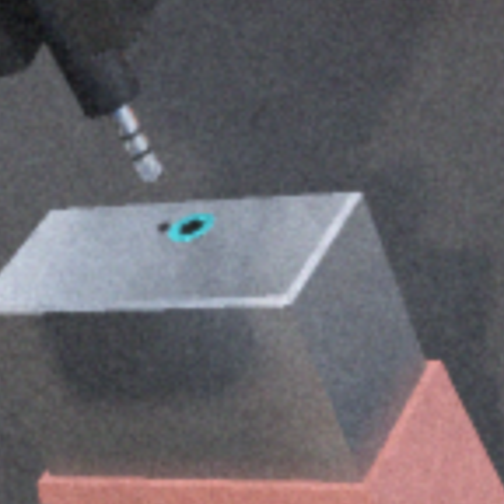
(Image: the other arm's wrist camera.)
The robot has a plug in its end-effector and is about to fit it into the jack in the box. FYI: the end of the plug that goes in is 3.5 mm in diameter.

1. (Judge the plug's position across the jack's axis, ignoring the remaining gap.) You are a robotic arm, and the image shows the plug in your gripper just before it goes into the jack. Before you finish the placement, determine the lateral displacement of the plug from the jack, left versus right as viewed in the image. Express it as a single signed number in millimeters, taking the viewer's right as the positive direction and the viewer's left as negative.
-2.1 mm
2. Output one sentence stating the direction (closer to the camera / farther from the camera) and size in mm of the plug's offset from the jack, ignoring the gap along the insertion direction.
The plug is 9.0 mm farther from the camera.
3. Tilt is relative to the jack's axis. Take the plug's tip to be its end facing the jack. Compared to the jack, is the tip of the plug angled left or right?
Right.
